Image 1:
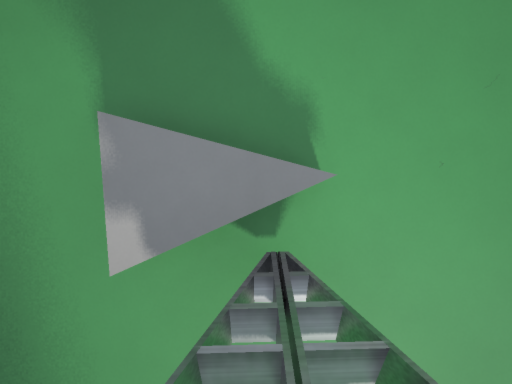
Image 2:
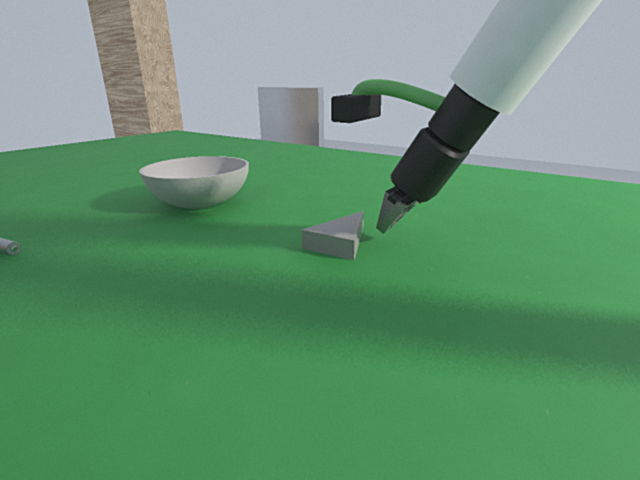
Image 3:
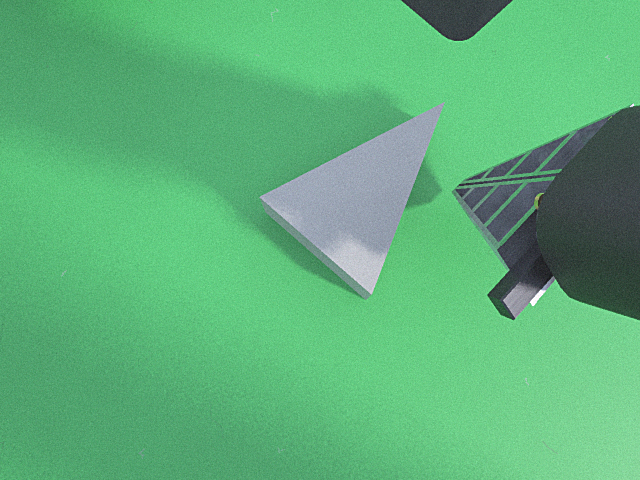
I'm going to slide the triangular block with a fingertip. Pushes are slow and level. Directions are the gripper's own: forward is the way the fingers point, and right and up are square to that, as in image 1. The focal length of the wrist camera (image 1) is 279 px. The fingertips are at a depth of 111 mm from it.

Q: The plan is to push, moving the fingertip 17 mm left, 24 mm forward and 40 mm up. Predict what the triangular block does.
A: It slides, and turns counterclockwise by about 40° (seen from above).

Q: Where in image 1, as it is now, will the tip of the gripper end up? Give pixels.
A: [233, 145]
